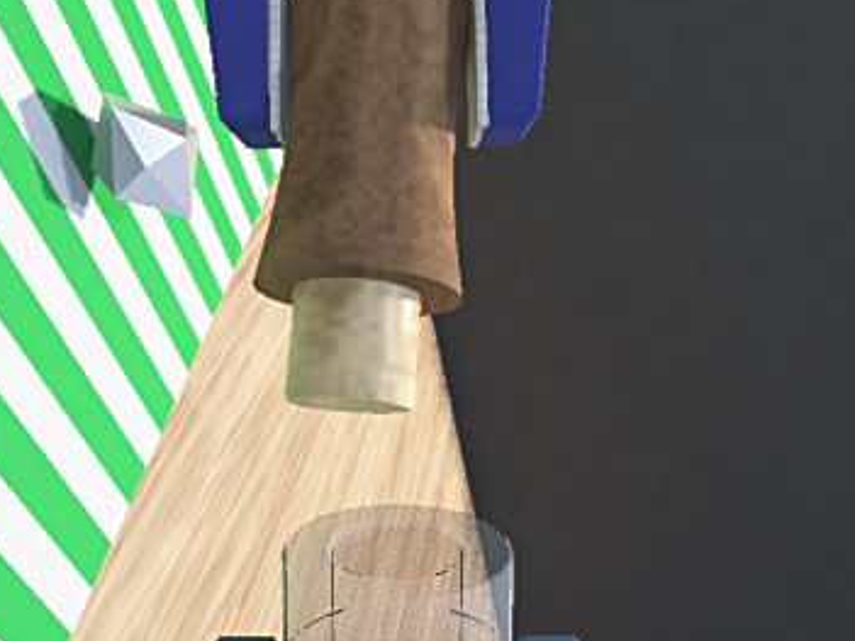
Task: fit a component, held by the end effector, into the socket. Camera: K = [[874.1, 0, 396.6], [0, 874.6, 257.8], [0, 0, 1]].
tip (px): [348, 405]
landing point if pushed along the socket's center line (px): [349, 558]
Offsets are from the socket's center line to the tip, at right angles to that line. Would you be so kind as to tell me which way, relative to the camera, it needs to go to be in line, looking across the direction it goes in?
Away from the camera
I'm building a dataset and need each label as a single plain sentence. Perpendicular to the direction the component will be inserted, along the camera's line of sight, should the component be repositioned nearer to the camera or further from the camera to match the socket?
It should be repositioned further from the camera.
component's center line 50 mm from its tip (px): [377, 53]
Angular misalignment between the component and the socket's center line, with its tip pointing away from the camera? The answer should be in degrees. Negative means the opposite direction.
-21.9
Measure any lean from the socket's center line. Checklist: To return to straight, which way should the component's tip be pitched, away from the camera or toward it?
The tip should be pitched 21.9° away from the camera.
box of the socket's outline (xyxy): [331, 520, 462, 575]
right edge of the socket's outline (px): [462, 545]
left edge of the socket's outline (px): [331, 546]
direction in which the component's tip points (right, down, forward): [-0.07, 0.96, -0.28]
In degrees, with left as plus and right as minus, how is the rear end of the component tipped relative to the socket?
-4.5°
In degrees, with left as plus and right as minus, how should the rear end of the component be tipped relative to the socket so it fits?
+4.5°
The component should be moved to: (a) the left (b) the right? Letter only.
b
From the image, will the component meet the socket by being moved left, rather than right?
No
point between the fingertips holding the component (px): [380, 139]
